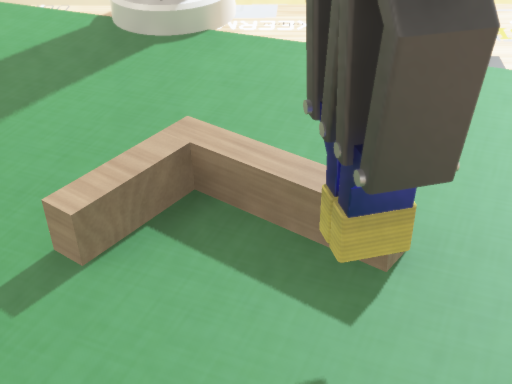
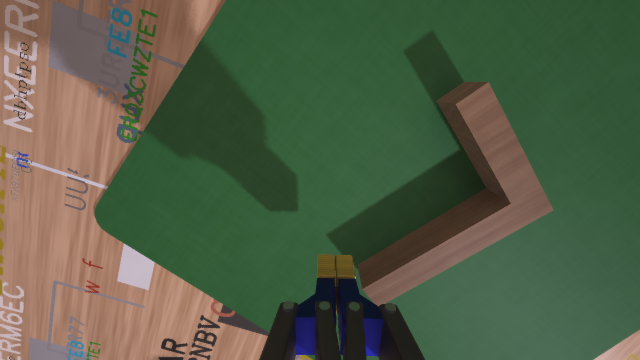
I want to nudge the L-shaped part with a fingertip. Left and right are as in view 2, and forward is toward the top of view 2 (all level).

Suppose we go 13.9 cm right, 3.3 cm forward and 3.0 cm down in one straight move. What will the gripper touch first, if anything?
The L-shaped part
